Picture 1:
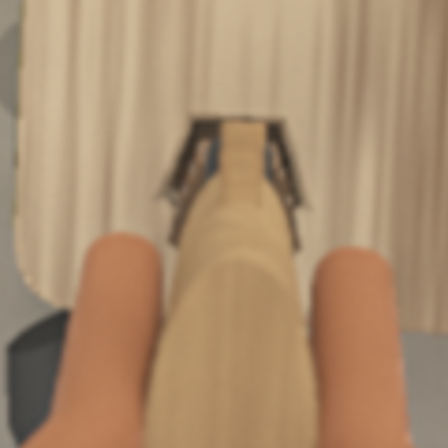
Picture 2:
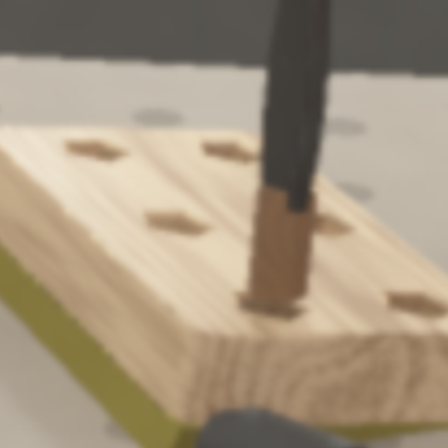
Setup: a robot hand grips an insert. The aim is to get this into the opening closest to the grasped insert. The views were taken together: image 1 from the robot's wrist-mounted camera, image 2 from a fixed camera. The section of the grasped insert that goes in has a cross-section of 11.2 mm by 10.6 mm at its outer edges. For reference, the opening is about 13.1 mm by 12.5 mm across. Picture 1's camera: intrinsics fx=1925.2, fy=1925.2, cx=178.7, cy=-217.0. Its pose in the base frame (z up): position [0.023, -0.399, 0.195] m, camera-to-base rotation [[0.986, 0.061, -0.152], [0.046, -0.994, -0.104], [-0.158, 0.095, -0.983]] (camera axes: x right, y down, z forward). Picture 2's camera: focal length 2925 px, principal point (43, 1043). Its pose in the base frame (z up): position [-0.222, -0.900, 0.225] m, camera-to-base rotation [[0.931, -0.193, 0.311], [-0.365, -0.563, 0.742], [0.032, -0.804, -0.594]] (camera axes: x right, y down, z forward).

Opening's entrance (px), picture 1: (233, 181)
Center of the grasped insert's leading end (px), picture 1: (236, 193)
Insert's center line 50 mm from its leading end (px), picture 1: (233, 293)
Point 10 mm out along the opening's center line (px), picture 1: (231, 216)
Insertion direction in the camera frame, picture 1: [0.05, -0.10, 0.99]
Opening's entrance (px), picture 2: (270, 305)
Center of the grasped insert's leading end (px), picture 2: (274, 296)
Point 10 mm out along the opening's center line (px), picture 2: (280, 250)
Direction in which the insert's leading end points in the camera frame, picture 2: [-0.07, 0.91, 0.41]
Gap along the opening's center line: 2 mm
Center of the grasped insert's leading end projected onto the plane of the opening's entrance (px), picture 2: (272, 306)
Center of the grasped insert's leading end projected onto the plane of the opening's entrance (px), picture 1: (236, 187)

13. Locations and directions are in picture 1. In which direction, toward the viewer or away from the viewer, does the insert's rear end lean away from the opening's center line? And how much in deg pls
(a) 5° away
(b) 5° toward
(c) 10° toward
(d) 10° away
c

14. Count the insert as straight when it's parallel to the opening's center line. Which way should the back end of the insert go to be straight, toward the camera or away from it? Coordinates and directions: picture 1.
Away from the camera, by 10°.

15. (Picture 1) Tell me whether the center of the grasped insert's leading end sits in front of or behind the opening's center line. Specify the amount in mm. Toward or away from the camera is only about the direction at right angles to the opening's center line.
Behind, 1 mm

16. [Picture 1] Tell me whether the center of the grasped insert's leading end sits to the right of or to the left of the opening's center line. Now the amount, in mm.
0 mm
